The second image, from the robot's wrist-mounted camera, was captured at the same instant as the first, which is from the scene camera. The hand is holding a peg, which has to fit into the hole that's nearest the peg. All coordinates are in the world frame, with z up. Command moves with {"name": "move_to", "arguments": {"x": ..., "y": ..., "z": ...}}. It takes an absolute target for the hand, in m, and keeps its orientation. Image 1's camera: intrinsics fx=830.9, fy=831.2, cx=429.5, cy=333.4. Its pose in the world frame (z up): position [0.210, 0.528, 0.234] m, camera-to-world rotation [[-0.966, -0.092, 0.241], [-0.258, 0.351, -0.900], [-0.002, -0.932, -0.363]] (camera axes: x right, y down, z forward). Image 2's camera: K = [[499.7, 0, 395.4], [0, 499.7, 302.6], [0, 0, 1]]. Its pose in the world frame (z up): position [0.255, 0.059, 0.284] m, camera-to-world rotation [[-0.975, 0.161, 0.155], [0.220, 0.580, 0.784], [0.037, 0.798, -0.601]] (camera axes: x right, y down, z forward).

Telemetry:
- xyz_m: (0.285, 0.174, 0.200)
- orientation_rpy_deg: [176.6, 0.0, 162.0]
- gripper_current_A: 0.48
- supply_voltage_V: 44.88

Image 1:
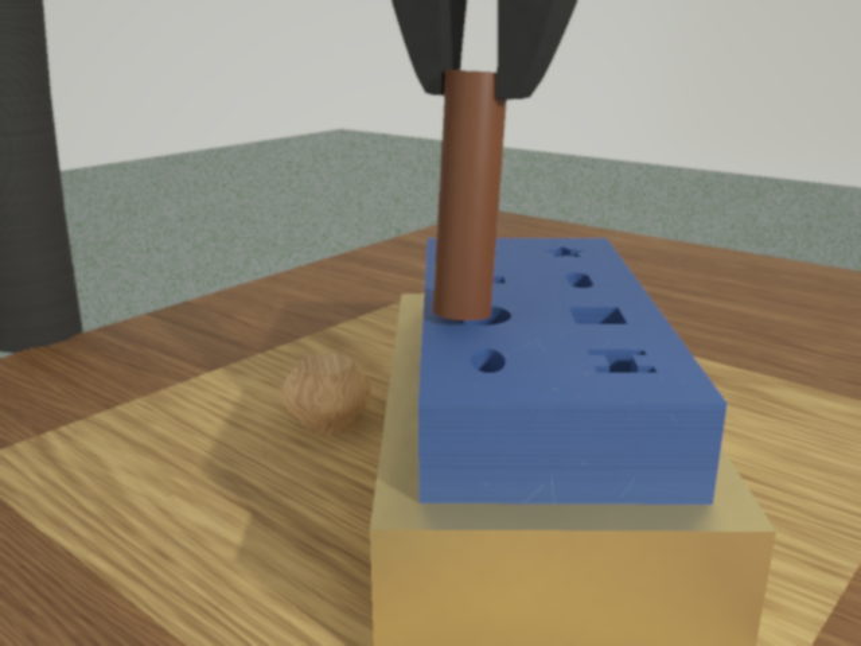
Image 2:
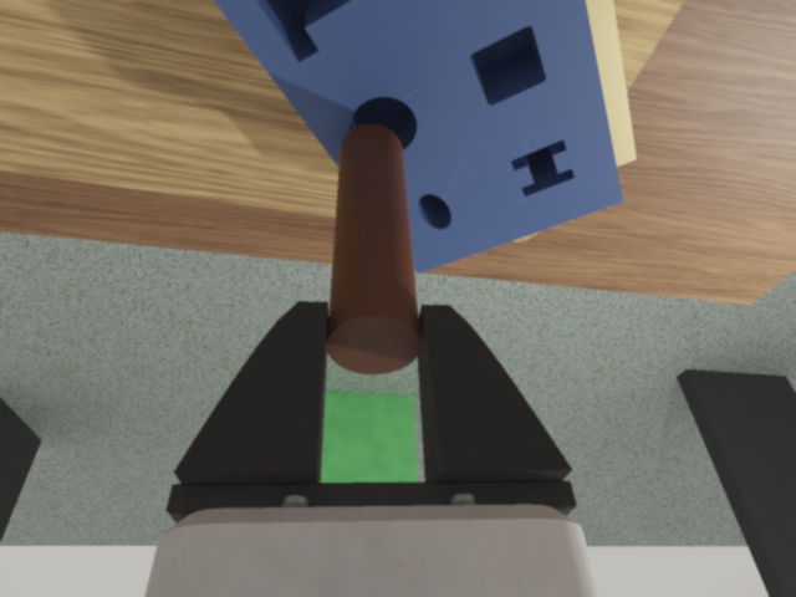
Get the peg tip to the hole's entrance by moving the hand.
{"name": "move_to", "arguments": {"x": 0.278, "y": 0.166, "z": 0.197}}
